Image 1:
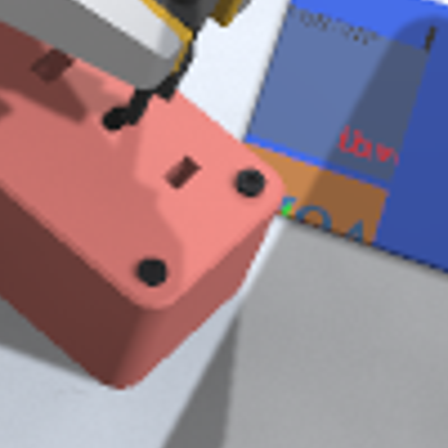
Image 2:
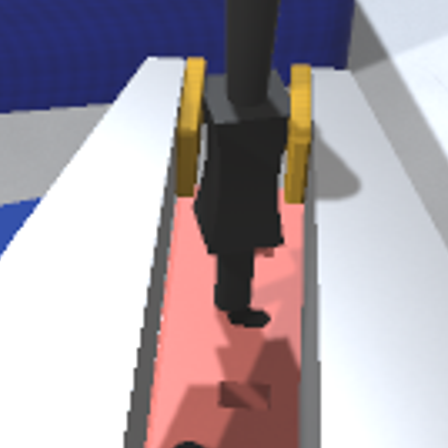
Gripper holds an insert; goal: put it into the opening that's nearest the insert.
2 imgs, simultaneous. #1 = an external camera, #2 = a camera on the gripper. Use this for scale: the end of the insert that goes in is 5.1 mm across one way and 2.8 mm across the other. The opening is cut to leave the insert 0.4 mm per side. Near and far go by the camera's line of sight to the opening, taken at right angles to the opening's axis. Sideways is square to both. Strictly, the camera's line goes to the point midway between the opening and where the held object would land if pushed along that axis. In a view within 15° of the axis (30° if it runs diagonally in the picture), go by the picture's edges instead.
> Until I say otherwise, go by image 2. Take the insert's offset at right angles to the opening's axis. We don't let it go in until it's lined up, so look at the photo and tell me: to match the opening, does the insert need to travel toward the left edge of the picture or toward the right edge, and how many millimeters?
Toward the right edge, 2.4 mm
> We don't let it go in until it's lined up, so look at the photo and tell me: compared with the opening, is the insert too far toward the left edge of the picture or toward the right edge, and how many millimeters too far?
Toward the left edge, 2.4 mm
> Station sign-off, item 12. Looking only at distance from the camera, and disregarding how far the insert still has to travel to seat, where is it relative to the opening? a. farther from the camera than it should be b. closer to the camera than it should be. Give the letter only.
a
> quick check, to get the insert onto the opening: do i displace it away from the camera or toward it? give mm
toward the camera, 1.5 mm
